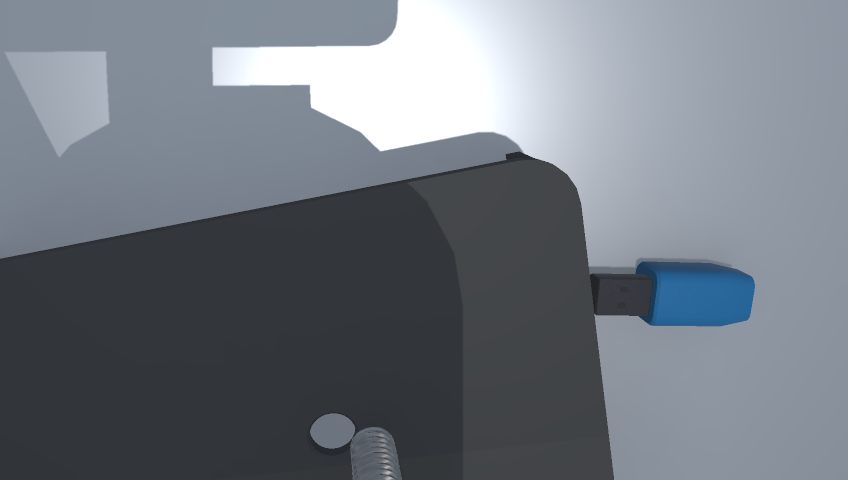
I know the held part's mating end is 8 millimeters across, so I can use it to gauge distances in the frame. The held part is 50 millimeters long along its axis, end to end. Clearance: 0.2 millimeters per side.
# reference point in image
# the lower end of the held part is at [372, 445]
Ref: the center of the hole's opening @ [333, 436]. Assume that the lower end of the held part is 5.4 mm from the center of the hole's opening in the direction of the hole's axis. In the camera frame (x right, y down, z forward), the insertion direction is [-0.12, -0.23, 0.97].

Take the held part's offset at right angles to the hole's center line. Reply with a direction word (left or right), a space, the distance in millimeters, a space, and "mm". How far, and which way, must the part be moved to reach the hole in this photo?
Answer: left 6.7 mm
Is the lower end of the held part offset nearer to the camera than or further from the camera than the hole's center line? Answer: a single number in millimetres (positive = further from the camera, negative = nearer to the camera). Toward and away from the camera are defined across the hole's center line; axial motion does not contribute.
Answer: -0.3
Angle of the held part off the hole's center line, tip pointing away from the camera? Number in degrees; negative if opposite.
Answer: -6
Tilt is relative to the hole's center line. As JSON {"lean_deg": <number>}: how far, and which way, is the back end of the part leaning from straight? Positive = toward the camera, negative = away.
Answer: {"lean_deg": -6}
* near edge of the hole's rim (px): [330, 414]
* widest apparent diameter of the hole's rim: 47 px
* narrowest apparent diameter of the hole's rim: 42 px
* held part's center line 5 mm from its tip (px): [374, 462]
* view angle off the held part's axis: 35°
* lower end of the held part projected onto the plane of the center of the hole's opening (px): [370, 430]
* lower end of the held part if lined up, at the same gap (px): [333, 451]
